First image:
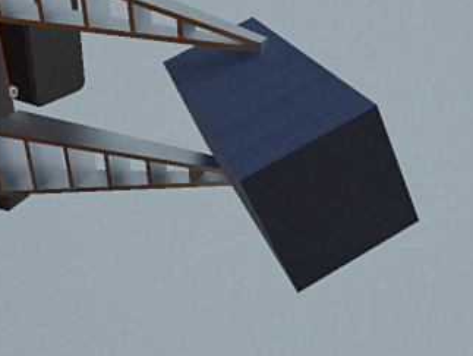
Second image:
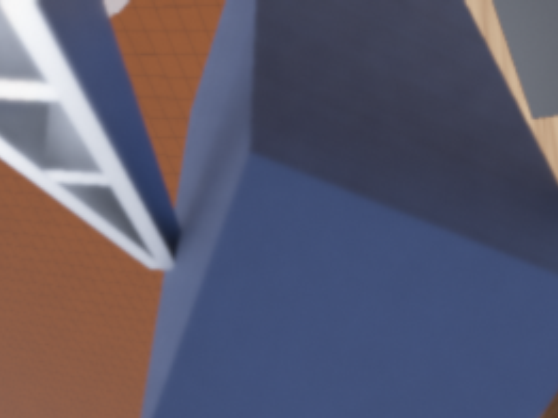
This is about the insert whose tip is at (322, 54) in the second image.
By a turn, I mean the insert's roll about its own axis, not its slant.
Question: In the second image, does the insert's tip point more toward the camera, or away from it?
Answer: Away
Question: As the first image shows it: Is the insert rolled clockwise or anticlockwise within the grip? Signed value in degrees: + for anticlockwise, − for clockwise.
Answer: +21
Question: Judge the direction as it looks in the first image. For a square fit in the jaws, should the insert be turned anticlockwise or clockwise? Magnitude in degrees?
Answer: 21° clockwise
